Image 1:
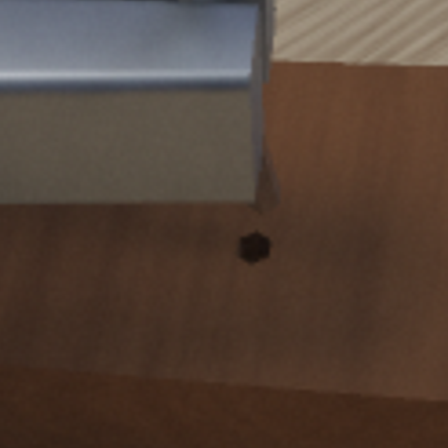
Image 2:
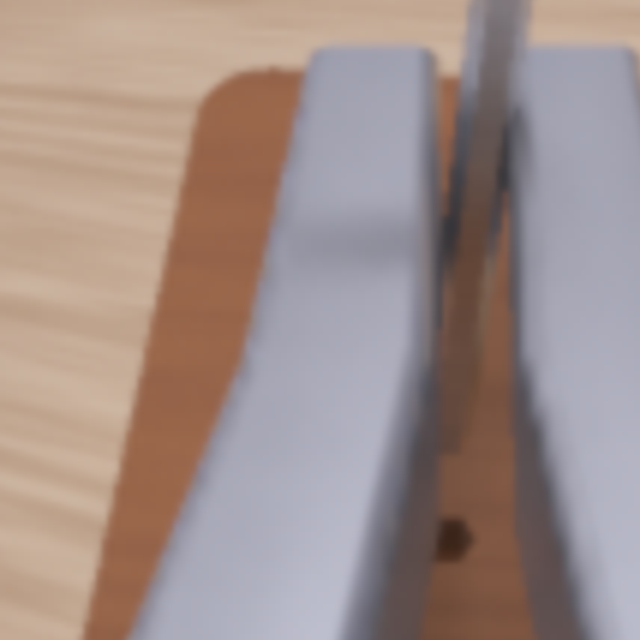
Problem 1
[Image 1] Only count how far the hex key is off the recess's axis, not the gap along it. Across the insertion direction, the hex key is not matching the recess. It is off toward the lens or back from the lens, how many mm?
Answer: Toward the lens, 0.7 mm.

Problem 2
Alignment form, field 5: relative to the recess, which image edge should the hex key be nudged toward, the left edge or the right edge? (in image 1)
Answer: Left edge
